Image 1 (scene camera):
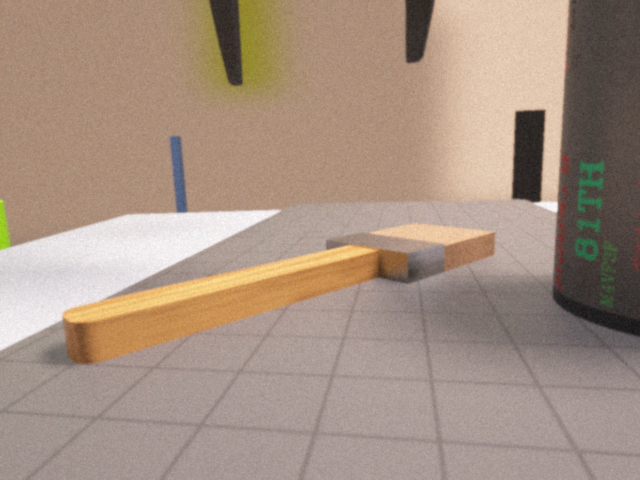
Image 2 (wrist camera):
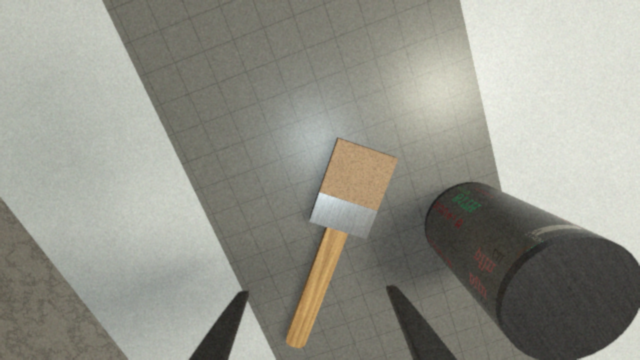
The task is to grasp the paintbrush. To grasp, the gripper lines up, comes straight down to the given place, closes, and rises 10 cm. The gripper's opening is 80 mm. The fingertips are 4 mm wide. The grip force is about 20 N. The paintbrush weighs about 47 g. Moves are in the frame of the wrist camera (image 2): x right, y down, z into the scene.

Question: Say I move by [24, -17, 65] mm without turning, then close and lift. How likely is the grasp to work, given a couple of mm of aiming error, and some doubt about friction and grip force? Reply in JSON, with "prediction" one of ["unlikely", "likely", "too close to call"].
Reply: {"prediction": "unlikely"}
